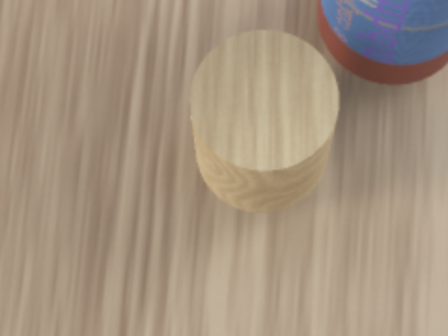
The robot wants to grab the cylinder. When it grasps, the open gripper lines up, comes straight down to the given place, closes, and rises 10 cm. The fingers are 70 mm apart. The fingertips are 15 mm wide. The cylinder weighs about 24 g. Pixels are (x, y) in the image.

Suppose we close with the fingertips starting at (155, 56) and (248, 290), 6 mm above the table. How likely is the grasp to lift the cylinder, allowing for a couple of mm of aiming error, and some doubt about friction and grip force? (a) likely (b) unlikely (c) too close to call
c
